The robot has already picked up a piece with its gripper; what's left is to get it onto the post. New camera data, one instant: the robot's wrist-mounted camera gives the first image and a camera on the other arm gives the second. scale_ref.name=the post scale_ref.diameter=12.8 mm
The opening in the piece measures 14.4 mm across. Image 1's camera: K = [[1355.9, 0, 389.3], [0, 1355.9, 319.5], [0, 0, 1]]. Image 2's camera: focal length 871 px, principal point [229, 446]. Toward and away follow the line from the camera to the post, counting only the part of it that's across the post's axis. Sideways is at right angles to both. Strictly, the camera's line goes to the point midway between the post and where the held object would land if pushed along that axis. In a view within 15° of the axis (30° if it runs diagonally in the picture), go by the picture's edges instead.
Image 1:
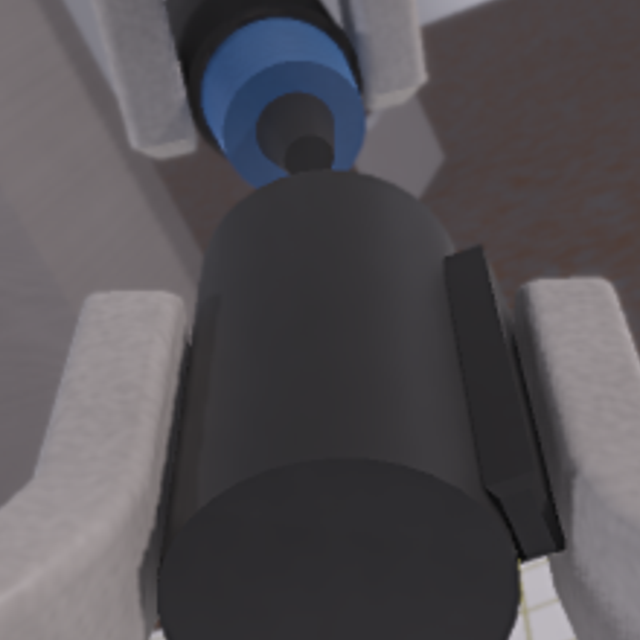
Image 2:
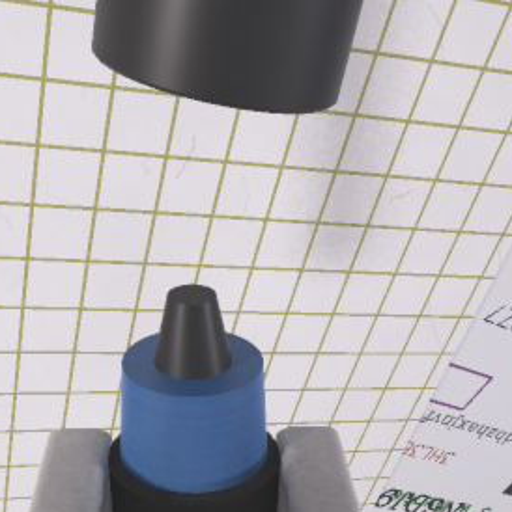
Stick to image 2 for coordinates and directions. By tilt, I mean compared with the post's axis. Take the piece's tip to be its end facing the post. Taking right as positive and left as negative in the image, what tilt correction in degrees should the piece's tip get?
10.7°

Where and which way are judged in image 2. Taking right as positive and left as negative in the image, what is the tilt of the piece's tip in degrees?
-10.7°

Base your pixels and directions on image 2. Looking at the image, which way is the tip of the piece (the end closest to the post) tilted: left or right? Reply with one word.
left

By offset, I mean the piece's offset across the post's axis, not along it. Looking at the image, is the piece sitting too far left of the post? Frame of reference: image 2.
No

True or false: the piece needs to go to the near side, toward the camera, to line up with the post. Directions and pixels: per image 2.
True

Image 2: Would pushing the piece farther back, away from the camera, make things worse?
Yes

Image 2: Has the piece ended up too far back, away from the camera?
Yes
